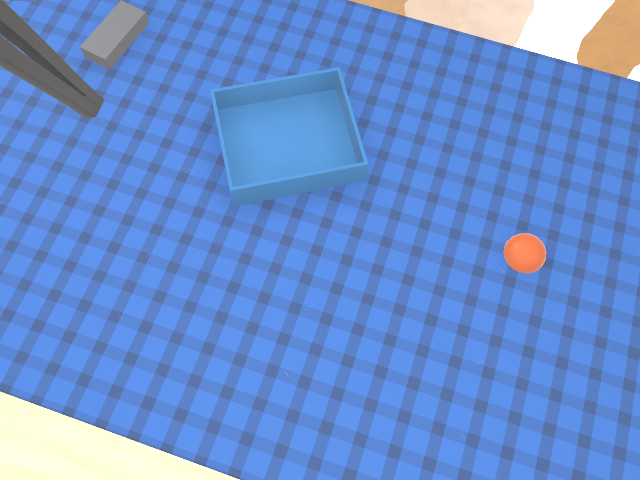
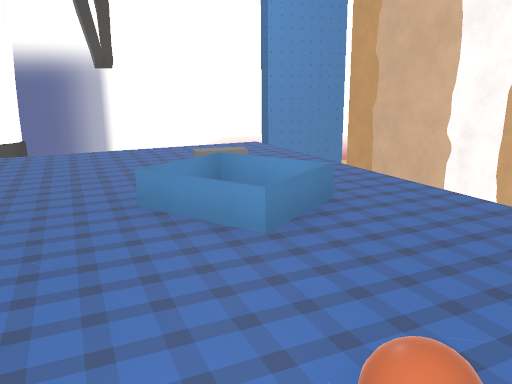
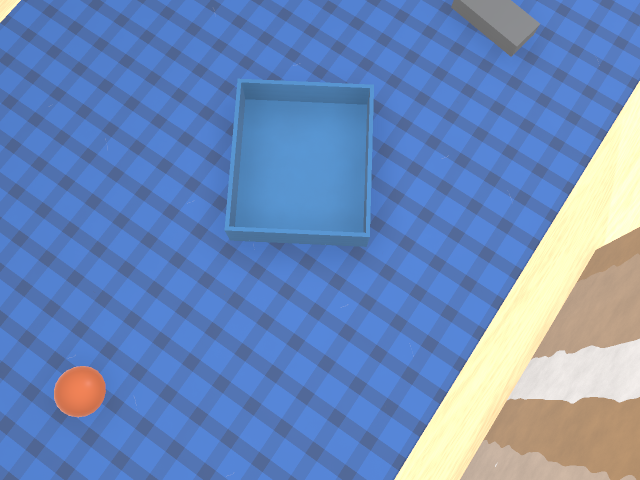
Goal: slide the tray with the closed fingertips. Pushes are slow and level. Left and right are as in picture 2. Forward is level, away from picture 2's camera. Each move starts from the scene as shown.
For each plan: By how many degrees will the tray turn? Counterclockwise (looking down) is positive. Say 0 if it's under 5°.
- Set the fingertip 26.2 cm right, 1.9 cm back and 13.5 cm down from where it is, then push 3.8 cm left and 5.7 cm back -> -10
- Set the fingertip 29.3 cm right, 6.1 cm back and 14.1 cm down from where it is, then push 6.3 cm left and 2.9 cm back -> -15
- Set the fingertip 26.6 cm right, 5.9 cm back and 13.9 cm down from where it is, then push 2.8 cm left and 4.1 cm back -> -16
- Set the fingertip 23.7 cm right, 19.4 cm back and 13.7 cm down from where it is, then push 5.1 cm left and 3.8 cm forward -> -14
